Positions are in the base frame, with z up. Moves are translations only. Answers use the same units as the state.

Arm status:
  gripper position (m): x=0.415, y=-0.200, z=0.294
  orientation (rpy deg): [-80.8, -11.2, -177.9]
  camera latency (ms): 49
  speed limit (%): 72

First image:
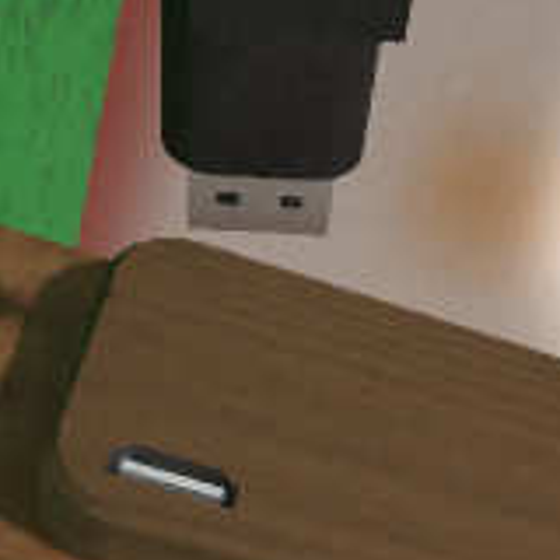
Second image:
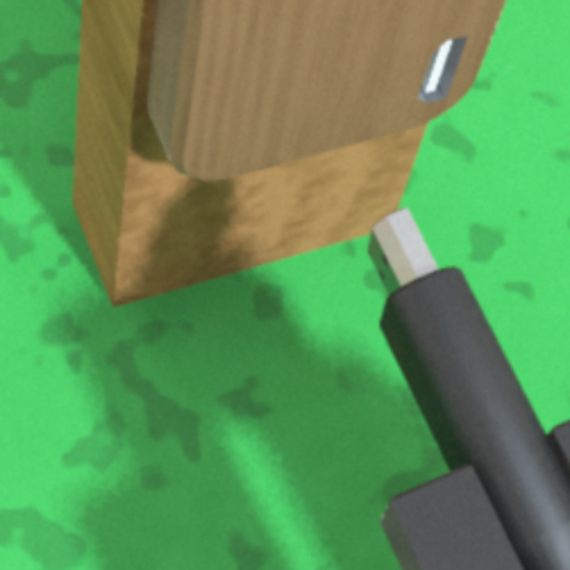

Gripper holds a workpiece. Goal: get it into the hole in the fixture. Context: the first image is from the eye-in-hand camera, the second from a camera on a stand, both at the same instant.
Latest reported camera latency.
49 ms
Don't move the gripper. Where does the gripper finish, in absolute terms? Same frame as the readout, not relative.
x=0.415, y=-0.200, z=0.294
